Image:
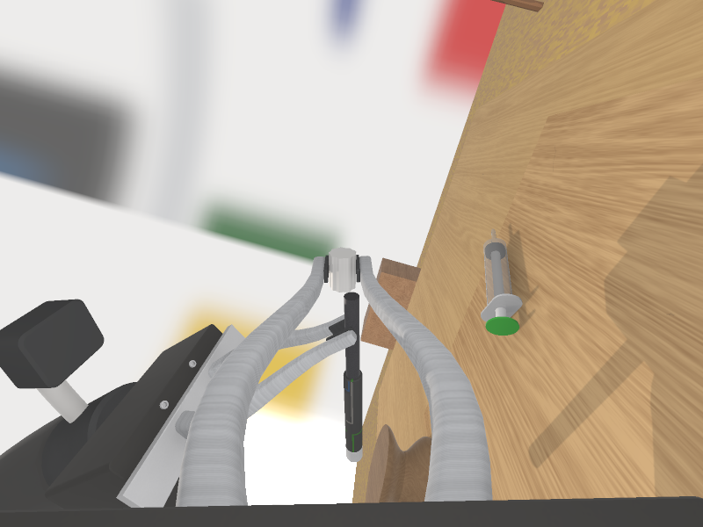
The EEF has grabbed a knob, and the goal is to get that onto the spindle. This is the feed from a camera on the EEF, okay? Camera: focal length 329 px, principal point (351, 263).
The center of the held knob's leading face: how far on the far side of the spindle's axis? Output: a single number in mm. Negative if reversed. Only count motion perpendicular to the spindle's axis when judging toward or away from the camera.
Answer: 2.4

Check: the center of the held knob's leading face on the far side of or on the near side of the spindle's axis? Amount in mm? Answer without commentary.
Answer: Far side, 2.4 mm

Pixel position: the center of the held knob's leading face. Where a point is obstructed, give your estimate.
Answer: (342, 286)

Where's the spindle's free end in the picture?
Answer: (351, 296)

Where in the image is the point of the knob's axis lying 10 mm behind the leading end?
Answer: (342, 268)

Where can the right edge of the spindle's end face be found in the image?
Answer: (359, 296)

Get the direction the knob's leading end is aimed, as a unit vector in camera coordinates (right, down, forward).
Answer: [-0.01, 0.90, 0.43]

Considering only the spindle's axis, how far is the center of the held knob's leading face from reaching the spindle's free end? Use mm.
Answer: 4.9 mm

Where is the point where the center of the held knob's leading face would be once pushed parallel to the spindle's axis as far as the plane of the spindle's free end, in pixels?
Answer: (342, 293)

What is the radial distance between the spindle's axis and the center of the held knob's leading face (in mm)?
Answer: 5.2 mm
